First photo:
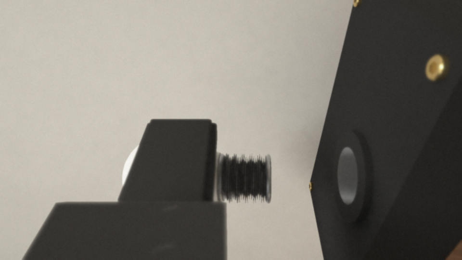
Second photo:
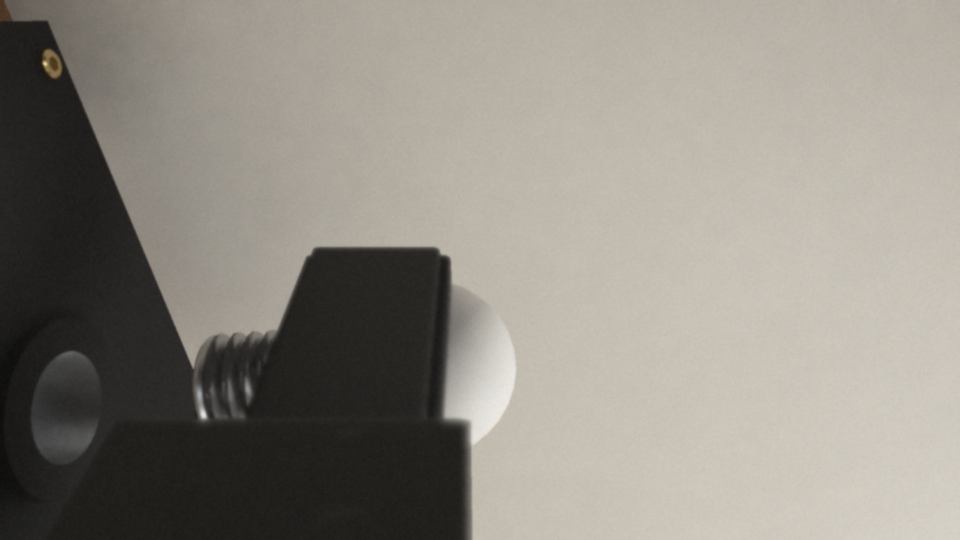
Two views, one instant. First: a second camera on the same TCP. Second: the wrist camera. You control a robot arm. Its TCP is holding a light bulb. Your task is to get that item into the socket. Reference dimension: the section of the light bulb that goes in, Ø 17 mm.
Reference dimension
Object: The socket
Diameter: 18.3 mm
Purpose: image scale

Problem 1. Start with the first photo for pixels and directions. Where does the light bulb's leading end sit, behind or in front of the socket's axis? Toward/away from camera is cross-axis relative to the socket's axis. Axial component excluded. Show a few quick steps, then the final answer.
The first photo: leading end at (270, 178), socket at (346, 175)
The second photo: leading end at (213, 384), socket at (69, 407)
Let g be the gap along the axis, d the offset away from the first photo's camera, and s the offset downward in the first photo
s ≈ 2.2 mm
In the first photo it looks 23.8 mm out along the axis: 0.95 g + 0.33 d = 23.8
In the second photo it looks -2.4 mm across the axis (down is positive): -1.0 d + 0.08 s = -2.4
Solving: g = 24.2 mm, d = 2.6 mm
So: Behind
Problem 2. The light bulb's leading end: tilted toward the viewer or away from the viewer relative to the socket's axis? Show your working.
If it were straight, the light bulb would be seen about 85° from end-on
It's seen about 87° from end-on
Its tail end leans 87 - 85 = 2° away from the viewer, so its leading end points toward the viewer
So: Toward
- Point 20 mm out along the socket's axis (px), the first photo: (284, 172)
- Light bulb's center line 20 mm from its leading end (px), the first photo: (211, 177)
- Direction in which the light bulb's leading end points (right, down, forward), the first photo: [1.00, 0.01, -0.08]
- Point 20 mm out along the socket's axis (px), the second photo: (193, 400)
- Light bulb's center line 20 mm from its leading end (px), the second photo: (335, 374)
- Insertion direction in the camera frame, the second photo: [-1.00, 0.04, -0.05]
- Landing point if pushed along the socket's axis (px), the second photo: (61, 392)
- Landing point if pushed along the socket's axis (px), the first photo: (343, 182)
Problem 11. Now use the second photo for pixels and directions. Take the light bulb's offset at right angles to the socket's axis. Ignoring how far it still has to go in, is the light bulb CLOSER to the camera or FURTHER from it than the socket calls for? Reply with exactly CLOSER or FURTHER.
CLOSER
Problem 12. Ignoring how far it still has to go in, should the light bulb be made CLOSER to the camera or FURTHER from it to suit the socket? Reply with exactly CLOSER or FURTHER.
FURTHER
